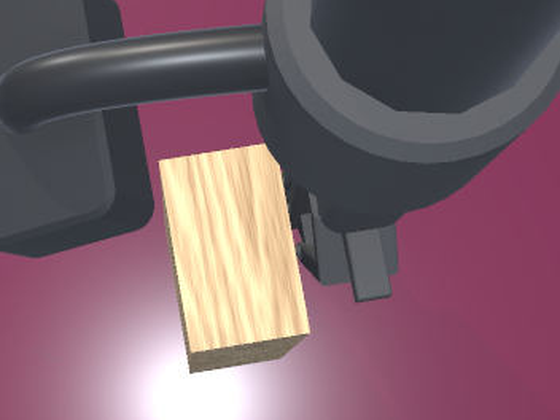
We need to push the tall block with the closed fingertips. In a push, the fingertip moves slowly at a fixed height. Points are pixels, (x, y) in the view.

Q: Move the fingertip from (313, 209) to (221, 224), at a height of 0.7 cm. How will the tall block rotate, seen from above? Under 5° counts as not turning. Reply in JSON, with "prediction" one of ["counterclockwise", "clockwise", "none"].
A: {"prediction": "counterclockwise"}
